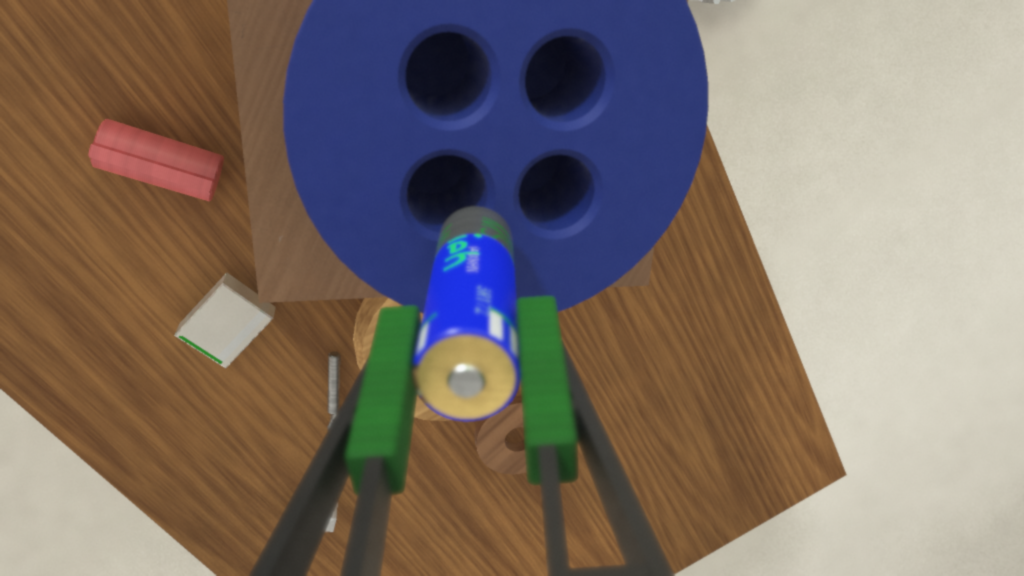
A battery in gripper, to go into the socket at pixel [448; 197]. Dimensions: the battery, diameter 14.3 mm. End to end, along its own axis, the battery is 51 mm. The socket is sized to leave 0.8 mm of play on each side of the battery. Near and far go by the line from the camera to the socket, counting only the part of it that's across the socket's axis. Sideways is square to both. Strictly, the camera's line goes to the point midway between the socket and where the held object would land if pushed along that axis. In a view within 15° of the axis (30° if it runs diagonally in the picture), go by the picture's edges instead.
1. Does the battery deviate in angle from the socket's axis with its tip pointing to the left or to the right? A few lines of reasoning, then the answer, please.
Tip at [475, 240]
50 mm back along its center line: [466, 378]
If it were straight, that would be at [538, 371]
The difference has a component of 67.7 px to the left
At about 7.59 px/mm, that's 67.7 / 7.59 = 8.9 mm
Its rear end leans asin(8.9 / 50) = 10° that way, so its tip points to the right
Answer: Right

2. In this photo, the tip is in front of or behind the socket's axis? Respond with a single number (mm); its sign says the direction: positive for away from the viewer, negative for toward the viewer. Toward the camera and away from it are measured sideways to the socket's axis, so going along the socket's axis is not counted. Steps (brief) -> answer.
Tip at [475, 240], socket at [448, 197]
Gap along the axis ≈ 3.6 mm
Pushed straight in, it lands at [472, 234]
Its miss has a component of 44.2 px away from the viewer
Scale that way ≈ 4.8 px/mm
Offset = 44.2 / 4.8 = 9.2 mm
Answer: 9.2

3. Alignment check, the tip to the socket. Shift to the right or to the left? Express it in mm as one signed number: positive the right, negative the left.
-1.3
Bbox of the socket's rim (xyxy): [407, 157, 488, 235]
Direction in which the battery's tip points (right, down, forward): [-0.02, -0.42, 0.91]
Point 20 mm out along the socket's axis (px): [464, 231]
